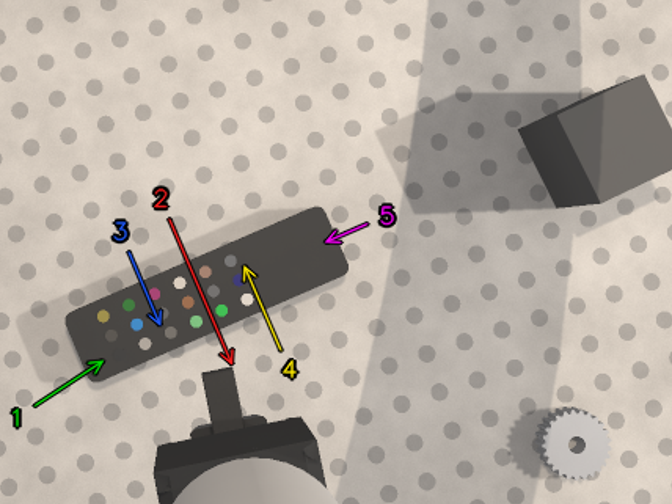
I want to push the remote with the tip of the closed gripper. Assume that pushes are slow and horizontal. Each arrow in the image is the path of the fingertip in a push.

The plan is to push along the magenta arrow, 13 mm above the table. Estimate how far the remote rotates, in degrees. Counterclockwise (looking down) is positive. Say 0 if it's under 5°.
0
